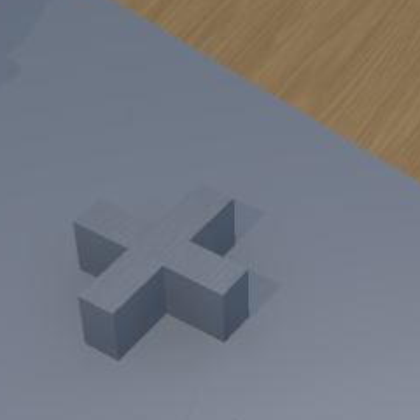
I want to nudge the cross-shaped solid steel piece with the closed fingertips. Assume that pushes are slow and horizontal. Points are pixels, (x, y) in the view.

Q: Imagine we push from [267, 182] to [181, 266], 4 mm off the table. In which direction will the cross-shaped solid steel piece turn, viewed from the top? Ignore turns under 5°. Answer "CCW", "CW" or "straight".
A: straight
